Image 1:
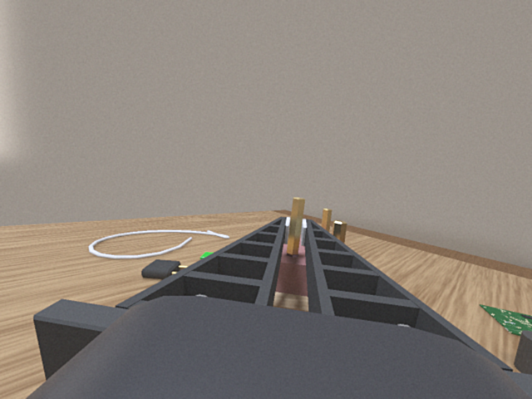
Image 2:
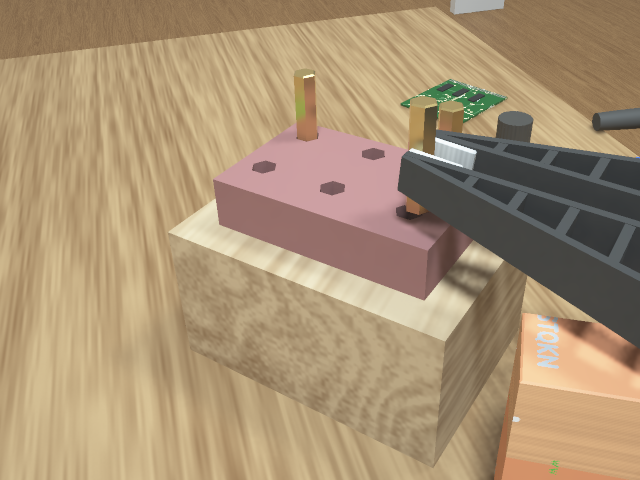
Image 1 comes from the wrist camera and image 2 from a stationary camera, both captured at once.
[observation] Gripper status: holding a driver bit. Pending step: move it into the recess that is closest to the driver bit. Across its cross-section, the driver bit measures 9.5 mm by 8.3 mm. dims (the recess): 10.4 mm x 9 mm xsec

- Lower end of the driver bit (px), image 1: (292, 253)
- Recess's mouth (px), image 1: (292, 254)
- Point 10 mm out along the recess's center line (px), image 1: (294, 241)
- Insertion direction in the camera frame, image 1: [-0.08, 0.99, 0.12]
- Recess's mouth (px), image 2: (409, 211)
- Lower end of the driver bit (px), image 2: (417, 209)
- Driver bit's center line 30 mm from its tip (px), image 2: (422, 128)
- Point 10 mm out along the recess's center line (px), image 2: (410, 187)
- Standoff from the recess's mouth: 2.6 mm
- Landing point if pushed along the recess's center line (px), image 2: (417, 215)
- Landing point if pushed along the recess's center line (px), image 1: (291, 256)

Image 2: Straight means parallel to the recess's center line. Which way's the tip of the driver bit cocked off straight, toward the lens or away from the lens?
Toward

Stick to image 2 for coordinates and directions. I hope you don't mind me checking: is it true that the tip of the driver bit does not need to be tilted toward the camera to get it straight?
Yes

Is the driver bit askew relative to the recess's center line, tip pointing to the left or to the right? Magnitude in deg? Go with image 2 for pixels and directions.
0 degrees

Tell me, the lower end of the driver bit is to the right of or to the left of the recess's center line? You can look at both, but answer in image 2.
Right

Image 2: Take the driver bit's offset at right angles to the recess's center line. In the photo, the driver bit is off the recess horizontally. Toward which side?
The right side

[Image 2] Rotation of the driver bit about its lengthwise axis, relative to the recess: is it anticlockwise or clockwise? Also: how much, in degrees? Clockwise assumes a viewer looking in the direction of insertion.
Anticlockwise, 1 degree

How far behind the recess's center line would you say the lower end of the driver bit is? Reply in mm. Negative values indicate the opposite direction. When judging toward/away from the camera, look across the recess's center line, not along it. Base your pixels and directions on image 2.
-2.0
